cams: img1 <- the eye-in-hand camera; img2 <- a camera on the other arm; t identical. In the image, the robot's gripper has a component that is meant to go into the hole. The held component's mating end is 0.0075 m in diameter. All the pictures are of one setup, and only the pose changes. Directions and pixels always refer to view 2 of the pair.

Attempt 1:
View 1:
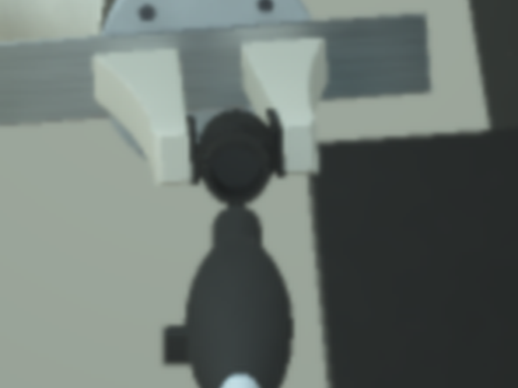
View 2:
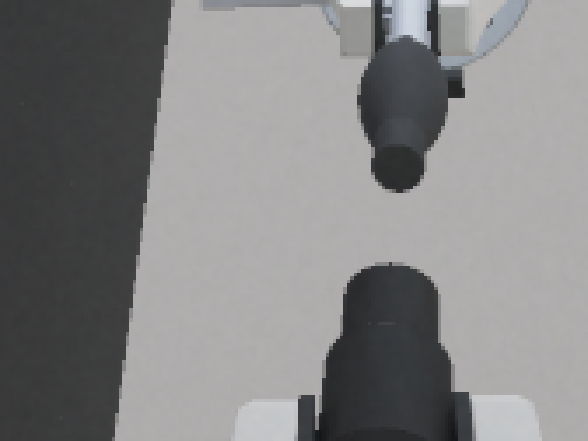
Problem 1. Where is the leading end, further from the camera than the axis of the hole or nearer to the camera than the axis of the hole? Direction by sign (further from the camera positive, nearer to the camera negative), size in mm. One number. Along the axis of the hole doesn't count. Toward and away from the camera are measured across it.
2.2
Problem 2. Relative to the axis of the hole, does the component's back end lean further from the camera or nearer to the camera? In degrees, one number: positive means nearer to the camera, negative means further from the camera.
-14.6
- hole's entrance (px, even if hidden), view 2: (391, 299)
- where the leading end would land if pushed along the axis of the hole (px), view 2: (392, 313)

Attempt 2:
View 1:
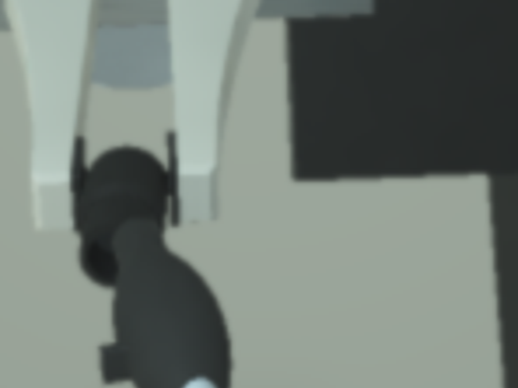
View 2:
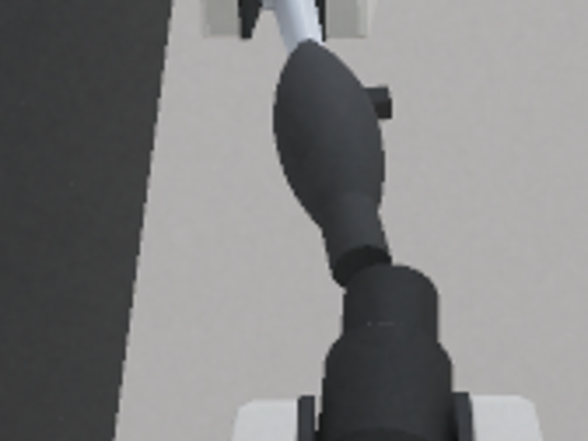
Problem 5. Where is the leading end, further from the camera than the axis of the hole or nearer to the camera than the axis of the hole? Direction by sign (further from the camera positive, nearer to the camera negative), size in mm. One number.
-3.3
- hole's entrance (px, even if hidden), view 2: (391, 299)
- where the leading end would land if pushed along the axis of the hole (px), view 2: (361, 276)

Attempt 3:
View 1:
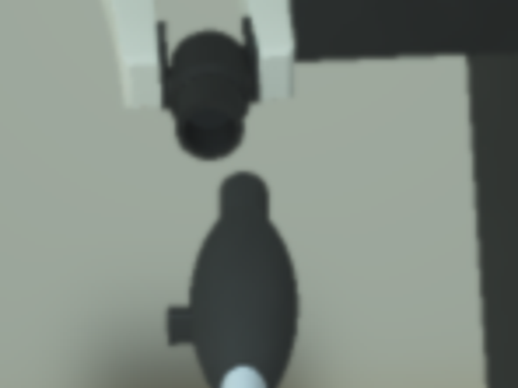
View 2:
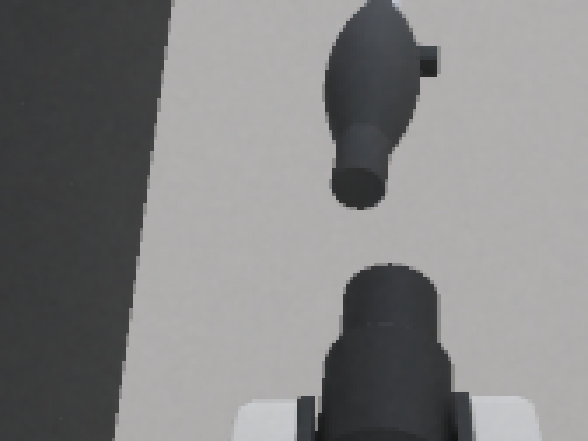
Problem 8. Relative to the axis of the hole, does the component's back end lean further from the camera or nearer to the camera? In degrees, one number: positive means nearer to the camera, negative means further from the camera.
-0.7
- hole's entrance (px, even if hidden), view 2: (391, 299)
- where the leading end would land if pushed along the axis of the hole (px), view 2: (349, 296)
